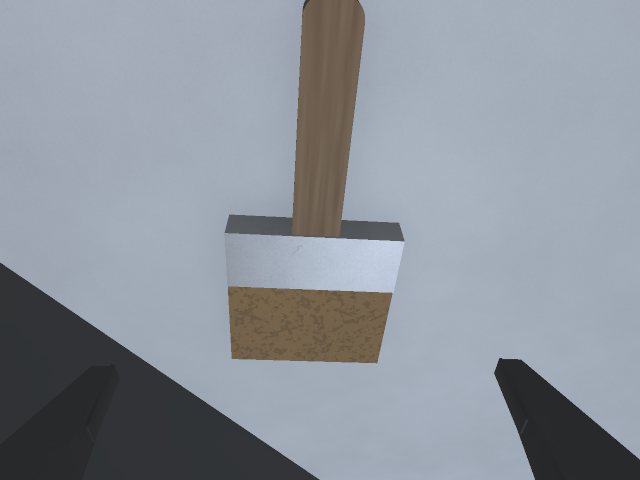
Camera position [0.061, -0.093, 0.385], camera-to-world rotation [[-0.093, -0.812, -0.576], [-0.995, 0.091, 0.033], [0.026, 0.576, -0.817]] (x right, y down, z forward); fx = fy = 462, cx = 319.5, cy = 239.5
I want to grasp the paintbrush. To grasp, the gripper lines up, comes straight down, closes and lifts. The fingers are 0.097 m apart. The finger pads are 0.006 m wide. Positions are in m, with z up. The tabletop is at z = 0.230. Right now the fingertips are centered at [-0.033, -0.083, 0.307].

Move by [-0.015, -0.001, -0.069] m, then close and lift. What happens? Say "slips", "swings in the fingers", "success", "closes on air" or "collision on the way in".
success

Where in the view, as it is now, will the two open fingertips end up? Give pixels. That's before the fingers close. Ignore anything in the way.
[190, 255] and [435, 253]
